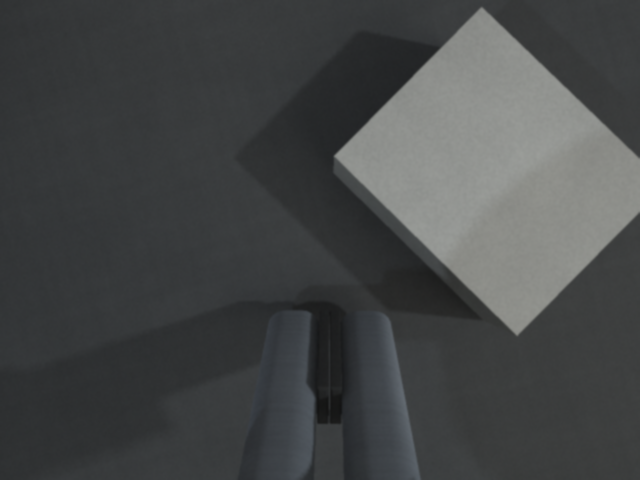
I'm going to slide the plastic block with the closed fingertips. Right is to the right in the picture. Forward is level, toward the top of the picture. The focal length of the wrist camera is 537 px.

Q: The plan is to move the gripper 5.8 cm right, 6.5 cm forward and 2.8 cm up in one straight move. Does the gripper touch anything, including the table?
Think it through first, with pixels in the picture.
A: Path of the gripper's tip: (329, 326) to (624, 12)
Height above the table: 0.9 cm to 3.7 cm
After 1.9 cm, a finger hits the plastic block at (440, 263).
Answer: Yes.

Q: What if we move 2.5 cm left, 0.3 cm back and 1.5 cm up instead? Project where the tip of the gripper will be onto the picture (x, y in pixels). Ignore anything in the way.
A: (216, 351)
